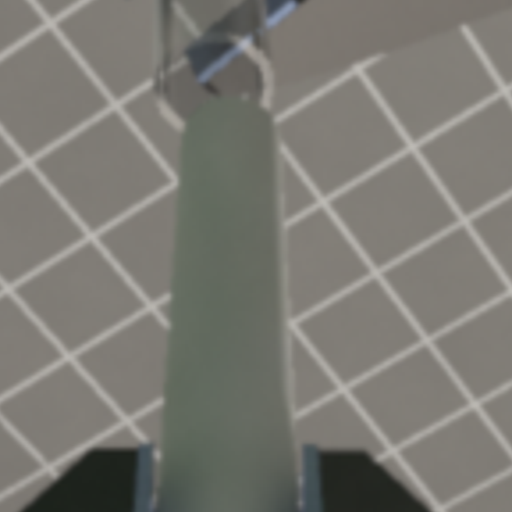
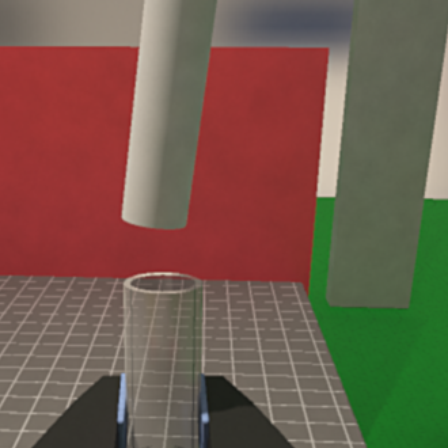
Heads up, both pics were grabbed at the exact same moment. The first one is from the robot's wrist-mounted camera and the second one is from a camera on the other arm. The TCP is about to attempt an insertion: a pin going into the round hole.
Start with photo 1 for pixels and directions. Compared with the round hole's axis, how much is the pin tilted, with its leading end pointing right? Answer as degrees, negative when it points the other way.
2

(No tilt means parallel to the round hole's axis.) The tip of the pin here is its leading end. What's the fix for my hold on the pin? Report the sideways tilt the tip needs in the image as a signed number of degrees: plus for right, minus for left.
-2°

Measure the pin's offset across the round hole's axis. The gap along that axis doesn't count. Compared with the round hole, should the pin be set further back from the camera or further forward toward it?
Further forward

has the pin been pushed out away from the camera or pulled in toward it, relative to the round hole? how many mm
pushed out away from the camera, 0.9 mm

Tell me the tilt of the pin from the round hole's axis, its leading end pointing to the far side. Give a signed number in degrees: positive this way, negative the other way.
7
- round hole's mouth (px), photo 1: (214, 87)
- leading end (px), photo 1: (230, 142)
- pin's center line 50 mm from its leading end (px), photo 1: (229, 363)
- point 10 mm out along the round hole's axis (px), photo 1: (216, 129)
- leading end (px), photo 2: (154, 220)
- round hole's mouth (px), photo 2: (162, 282)
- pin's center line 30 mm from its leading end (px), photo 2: (175, 43)
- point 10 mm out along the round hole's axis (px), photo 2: (162, 229)
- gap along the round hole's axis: 11.7 mm
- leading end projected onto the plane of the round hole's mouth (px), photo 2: (154, 283)
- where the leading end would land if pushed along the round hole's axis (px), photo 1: (227, 92)

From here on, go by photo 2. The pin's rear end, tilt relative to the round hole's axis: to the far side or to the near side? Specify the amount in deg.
near side, 2 deg

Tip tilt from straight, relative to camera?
2° away from the camera.
